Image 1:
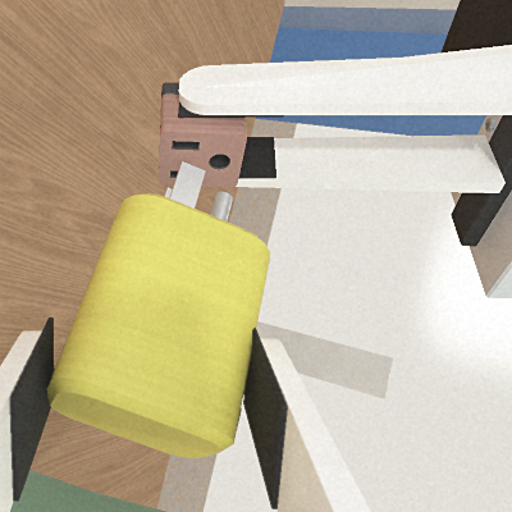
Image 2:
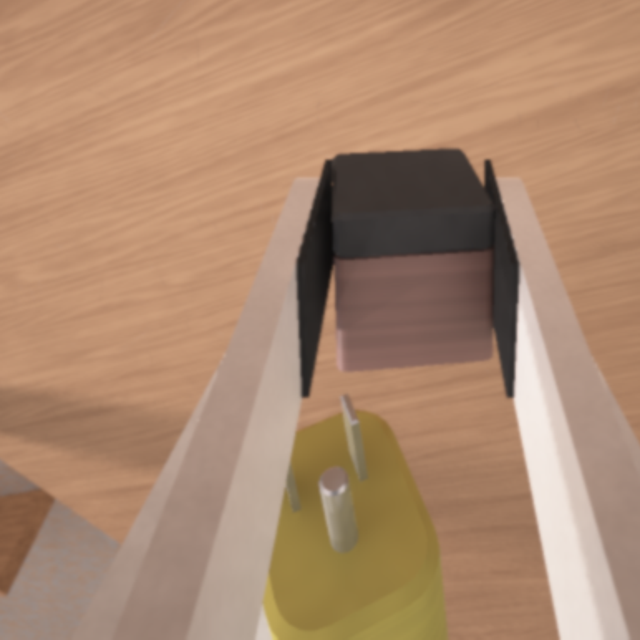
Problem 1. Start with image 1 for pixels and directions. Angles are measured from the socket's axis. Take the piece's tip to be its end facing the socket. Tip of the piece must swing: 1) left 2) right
1
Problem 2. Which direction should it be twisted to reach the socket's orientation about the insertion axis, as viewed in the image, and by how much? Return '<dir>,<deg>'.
counterclockwise,16
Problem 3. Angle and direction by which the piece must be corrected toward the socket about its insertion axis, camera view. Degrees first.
16° counterclockwise
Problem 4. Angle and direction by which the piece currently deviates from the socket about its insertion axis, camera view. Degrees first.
16° clockwise
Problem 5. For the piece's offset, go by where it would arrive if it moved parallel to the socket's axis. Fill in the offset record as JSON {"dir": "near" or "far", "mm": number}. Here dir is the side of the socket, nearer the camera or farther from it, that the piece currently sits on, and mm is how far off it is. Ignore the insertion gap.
{"dir": "near", "mm": 14.4}
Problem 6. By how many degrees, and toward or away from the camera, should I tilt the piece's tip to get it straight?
4 degrees, away from the camera.
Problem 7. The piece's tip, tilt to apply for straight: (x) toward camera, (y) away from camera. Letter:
y
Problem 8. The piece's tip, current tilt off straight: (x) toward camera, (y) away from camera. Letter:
x
